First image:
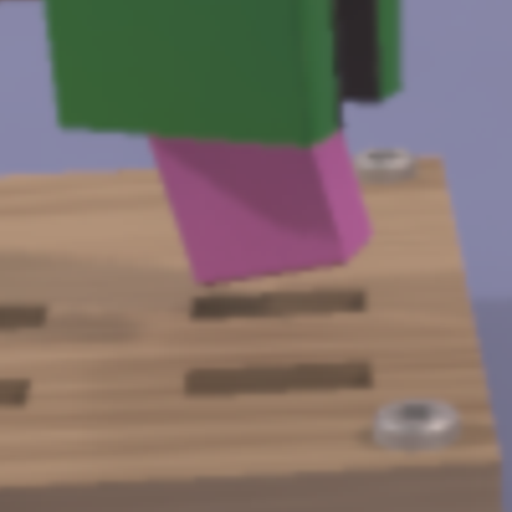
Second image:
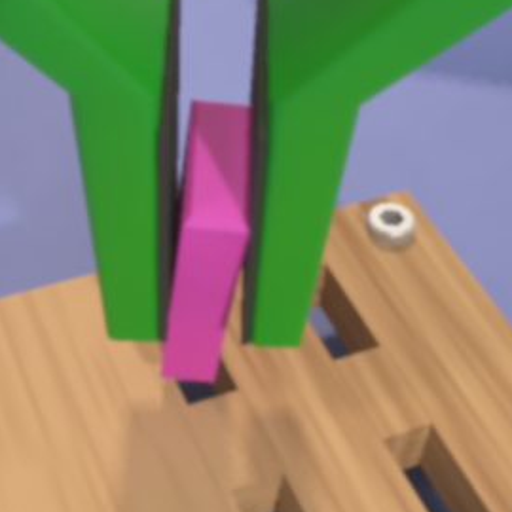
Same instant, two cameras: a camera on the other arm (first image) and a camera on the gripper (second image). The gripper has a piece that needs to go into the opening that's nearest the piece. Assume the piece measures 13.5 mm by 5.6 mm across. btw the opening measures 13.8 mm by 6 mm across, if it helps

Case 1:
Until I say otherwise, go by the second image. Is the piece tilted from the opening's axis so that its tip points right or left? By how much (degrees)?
Left, 4 deg

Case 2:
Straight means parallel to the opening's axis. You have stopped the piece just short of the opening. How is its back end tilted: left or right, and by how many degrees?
Right, 4°

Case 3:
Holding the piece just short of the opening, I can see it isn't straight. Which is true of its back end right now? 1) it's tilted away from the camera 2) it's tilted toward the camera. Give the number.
2

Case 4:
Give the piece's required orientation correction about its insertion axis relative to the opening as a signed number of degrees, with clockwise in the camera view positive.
-24°

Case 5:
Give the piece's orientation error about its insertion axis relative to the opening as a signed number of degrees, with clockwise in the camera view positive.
24°

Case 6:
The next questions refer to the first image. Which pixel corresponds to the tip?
(286, 265)

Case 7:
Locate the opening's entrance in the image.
(278, 304)

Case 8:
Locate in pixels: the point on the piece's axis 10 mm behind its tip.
(248, 146)

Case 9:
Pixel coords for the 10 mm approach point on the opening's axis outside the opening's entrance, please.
(271, 182)

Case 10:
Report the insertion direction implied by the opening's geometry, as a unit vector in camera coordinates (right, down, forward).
[0.03, 0.92, 0.39]

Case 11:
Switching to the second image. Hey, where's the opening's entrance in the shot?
(189, 351)

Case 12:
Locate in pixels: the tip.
(189, 326)

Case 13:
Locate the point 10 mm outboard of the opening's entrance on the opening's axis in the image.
(191, 289)

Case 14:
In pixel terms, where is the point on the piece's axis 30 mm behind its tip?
(219, 163)

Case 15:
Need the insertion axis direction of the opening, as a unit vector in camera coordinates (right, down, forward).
[-0.03, 0.66, 0.75]

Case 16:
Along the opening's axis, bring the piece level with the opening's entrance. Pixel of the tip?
(189, 345)

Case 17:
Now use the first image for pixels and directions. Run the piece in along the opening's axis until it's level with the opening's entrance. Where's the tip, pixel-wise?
(288, 304)
